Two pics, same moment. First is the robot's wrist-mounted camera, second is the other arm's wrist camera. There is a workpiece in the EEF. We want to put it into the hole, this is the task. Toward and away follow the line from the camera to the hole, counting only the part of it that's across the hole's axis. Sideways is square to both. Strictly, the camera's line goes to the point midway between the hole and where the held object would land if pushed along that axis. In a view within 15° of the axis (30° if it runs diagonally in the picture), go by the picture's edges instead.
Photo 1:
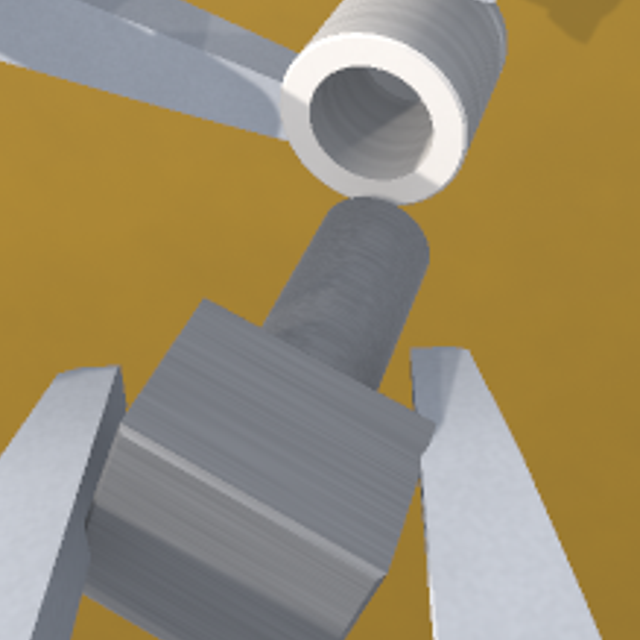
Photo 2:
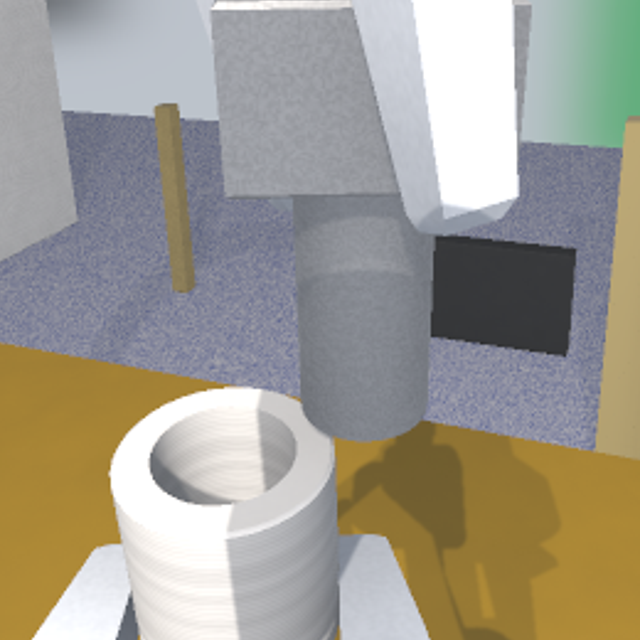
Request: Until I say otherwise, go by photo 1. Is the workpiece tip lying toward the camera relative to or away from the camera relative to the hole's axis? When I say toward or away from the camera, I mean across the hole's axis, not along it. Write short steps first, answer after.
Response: Photo 1: tip at (374, 244), hole at (370, 124)
Photo 2: tip at (364, 400), hole at (223, 452)
Let g be the gap along the axis, d the offset away from photo 1's camera, and s the offset to the right in photo 1
s ≈ 6.9 mm
In photo 1 it looks 11.4 mm out along the axis: 0.59 g + 0.81 d - 0.04 s = 11.4
In photo 2 it looks 3.2 mm out along the axis: 0.76 g - 0.13 d + 0.63 s = 3.2
Solving: g = 0.9 mm, d = 13.8 mm
Final answer: Away
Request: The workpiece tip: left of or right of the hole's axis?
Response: Right
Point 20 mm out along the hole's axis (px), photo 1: (304, 233)
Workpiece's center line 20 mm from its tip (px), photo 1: (312, 371)
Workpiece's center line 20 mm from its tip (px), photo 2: (364, 226)
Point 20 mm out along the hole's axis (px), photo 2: (203, 273)
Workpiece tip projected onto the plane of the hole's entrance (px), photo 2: (364, 407)
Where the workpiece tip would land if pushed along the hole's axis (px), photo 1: (377, 239)
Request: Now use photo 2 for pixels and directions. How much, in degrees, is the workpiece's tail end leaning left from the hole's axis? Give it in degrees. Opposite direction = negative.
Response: -1
